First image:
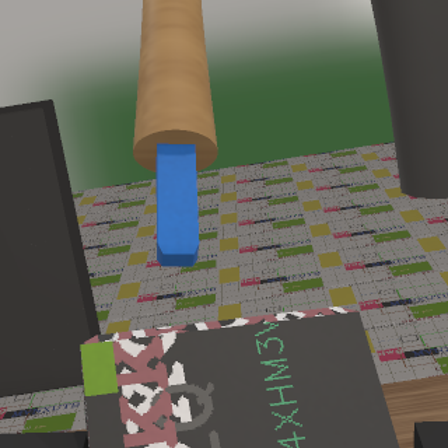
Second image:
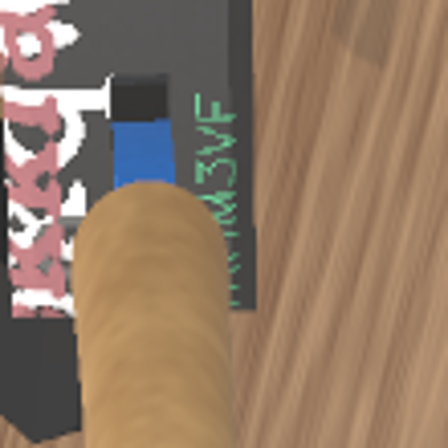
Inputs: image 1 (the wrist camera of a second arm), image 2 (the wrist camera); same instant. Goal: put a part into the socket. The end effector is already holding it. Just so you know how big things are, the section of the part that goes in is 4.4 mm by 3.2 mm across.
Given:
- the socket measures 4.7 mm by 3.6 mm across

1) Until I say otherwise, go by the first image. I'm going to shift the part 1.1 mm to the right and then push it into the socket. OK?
Not yet. Tilt the part's tail end 7° to the left and 2° nearer to the camera, pivoting on its tip. Then make that move, and push it straight in.
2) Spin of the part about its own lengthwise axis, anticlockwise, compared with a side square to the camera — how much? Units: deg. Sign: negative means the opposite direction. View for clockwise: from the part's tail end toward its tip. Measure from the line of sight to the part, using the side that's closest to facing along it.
4
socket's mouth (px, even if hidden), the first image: (205,354)
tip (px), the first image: (178,260)
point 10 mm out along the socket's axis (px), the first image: (190,268)
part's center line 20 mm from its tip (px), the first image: (174,119)
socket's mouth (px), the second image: (139,112)
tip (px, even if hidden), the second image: (141,148)
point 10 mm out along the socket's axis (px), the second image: (140,161)
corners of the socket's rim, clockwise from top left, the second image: (109,75), (168,74), (170,148), (111,150)
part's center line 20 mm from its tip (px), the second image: (152,313)
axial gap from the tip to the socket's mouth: 11.2 mm
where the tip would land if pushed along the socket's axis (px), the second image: (140,94)
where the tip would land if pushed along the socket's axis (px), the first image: (194,356)
